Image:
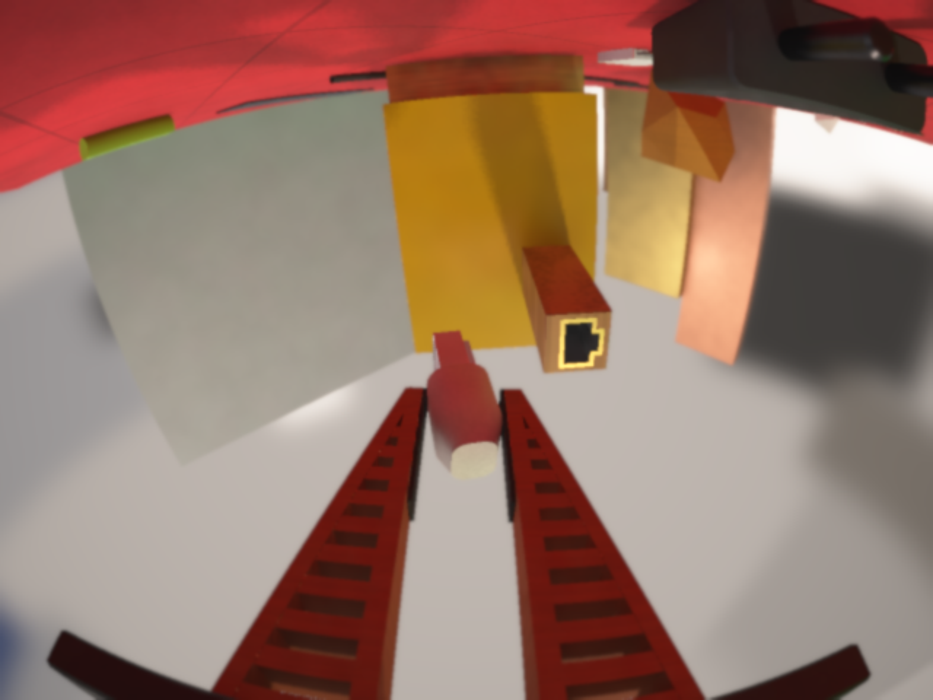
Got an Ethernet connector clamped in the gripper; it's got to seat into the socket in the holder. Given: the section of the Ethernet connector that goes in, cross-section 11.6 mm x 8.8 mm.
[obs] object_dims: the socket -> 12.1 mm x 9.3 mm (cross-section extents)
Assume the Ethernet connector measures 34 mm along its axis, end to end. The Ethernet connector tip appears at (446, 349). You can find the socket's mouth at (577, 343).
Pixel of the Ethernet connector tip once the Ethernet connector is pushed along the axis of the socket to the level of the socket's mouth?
(446, 346)

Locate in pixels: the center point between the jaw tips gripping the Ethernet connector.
(463, 398)

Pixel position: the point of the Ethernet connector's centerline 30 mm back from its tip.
(470, 445)

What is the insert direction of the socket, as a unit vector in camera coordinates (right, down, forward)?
[0.00, -0.51, 0.86]

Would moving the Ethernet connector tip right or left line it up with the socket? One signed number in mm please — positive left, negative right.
-33

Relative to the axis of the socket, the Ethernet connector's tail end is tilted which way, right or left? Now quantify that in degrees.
right, 9 degrees

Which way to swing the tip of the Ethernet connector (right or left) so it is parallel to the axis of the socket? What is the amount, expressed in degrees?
right, 9 degrees

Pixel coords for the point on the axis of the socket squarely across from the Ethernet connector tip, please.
(578, 346)

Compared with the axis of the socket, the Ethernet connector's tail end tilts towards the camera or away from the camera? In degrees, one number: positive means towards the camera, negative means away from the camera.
-11

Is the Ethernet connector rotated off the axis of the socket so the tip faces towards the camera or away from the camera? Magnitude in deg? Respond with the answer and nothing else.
towards, 11 degrees

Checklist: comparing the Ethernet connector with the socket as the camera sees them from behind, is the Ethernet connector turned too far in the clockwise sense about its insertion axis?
Yes

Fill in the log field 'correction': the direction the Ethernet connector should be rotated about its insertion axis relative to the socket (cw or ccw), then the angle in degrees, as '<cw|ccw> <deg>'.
ccw 5
